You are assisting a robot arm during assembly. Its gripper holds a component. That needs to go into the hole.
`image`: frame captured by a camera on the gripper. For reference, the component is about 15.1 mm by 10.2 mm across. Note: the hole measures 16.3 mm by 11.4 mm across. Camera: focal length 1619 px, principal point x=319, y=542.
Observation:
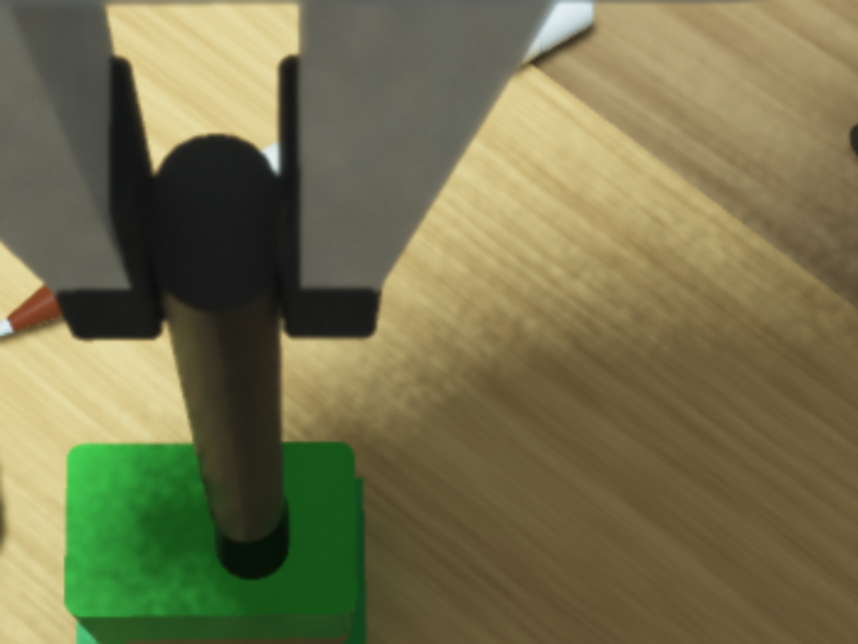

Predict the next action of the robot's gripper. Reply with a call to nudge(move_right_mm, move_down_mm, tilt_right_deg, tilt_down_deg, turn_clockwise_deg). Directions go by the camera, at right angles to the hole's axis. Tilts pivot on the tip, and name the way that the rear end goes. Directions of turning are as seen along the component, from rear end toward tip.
nudge(0.2, 0.1, 0, 0, 0)
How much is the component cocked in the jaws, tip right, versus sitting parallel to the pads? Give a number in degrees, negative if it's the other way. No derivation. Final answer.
-0.4
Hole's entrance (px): x=252, y=527
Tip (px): x=245, y=487
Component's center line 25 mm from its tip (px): x=240, y=440
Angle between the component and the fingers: 0.4°
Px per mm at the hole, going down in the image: 6.4
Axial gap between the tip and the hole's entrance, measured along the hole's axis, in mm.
Hard to tell from nearly end-on: about 24 to 50 mm. A side view would settle it.
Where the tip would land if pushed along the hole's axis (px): x=251, y=527
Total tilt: 0.2°
